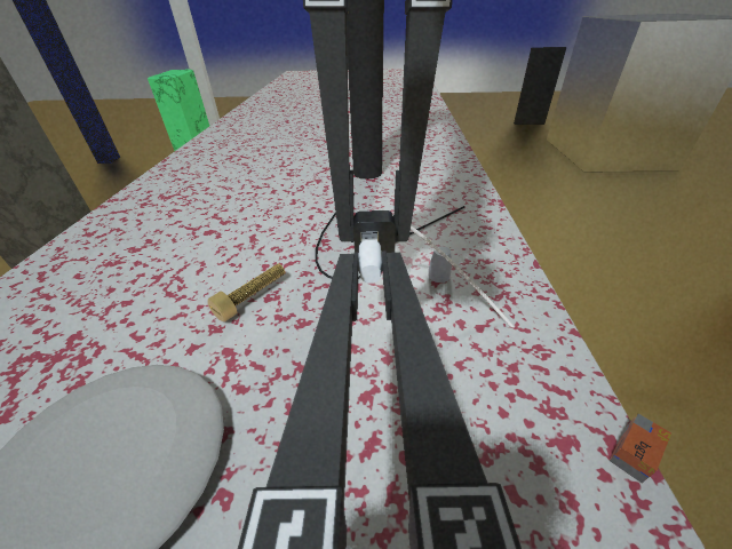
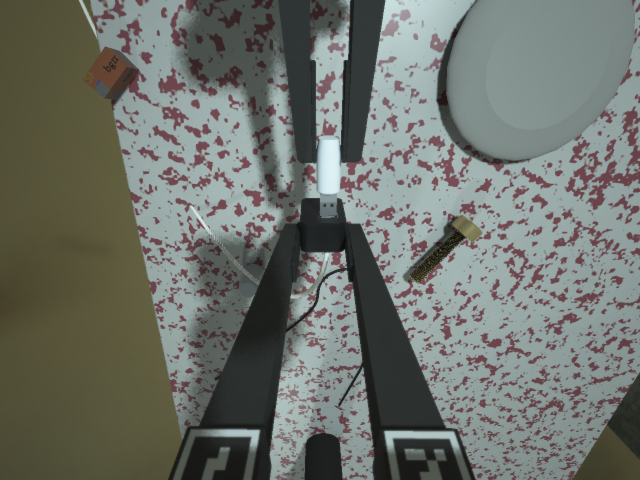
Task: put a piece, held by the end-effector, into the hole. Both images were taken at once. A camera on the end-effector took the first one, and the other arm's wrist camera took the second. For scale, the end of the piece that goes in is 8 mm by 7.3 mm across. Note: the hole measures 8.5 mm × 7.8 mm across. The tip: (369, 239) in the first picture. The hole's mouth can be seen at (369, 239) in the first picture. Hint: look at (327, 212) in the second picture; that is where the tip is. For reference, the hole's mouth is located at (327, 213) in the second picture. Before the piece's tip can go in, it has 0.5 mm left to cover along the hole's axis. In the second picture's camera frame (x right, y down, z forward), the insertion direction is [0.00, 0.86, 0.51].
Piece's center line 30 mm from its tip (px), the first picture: (370, 267)
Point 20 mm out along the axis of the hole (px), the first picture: (370, 256)
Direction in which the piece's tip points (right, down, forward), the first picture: [0.00, -0.52, 0.86]
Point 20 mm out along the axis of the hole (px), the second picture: (328, 174)
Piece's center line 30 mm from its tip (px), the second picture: (328, 151)
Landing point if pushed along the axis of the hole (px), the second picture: (327, 213)
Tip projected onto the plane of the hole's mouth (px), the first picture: (369, 239)

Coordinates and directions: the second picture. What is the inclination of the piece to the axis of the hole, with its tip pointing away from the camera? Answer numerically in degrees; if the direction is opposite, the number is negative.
0

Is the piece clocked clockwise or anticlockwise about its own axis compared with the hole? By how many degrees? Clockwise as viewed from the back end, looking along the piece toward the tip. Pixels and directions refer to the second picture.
0 degrees

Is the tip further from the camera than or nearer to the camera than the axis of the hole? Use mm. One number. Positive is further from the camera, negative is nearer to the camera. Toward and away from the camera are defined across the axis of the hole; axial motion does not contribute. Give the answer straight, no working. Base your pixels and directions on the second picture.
0

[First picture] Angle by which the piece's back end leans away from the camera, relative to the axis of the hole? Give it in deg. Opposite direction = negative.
0
